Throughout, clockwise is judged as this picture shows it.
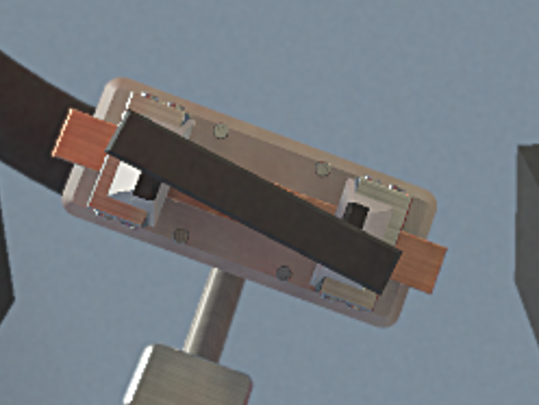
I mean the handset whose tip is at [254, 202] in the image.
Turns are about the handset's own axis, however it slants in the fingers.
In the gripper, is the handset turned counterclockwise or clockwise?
clockwise
